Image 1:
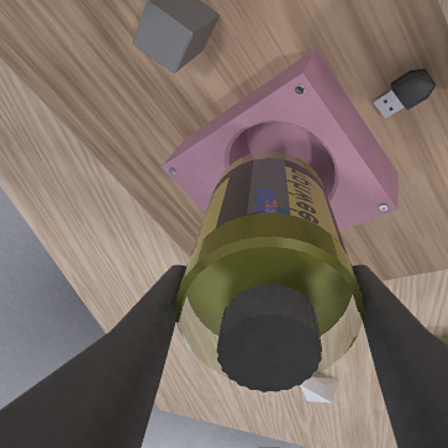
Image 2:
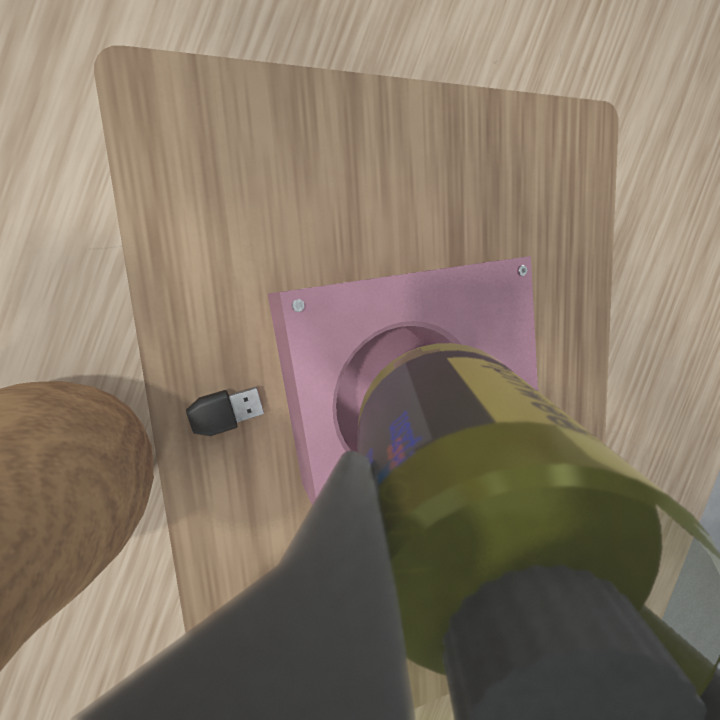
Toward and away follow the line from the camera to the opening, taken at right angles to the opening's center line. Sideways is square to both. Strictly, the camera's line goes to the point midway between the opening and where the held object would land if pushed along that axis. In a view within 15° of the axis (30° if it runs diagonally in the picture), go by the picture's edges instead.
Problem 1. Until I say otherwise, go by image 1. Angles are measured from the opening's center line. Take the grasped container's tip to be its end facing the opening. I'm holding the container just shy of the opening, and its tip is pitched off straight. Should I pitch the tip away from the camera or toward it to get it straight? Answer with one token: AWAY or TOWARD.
TOWARD
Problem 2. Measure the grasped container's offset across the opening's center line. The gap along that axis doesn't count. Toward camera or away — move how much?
2.0 mm away from the camera.
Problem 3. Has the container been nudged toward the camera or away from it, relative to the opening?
Toward it
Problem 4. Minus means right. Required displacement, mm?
1.4 mm
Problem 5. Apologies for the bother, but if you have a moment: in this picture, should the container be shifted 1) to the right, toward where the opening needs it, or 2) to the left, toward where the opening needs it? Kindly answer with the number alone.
2
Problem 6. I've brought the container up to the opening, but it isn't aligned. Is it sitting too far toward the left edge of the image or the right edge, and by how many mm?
The right edge, 1.4 mm
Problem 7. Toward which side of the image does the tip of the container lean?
Left
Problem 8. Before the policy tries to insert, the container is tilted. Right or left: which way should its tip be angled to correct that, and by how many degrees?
Right, 9 degrees
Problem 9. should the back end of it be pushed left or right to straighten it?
left
